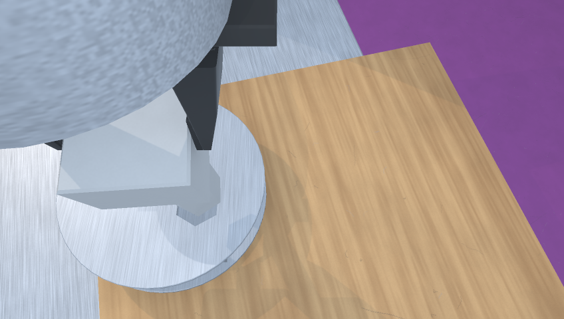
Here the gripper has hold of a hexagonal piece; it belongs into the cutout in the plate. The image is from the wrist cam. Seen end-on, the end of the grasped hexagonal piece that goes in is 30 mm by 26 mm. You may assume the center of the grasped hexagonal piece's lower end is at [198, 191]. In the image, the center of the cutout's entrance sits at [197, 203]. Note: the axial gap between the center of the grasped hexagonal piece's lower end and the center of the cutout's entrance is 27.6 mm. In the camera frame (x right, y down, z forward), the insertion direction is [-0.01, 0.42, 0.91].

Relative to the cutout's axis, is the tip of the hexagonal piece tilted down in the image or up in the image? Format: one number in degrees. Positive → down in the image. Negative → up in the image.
-7
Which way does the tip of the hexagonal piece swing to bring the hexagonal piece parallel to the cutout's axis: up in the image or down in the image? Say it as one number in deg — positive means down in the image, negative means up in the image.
7
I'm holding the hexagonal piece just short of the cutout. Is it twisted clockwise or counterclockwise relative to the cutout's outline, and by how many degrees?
Counterclockwise, 4 degrees.
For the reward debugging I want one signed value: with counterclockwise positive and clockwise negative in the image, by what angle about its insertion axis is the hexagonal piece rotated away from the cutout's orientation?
4°
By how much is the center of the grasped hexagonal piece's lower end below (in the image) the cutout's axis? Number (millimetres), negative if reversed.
1.0
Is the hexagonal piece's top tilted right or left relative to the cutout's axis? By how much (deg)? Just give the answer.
left, 1°
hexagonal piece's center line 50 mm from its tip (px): [173, 169]
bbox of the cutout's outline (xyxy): [176, 183, 217, 224]
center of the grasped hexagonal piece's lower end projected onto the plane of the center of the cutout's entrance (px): [206, 205]
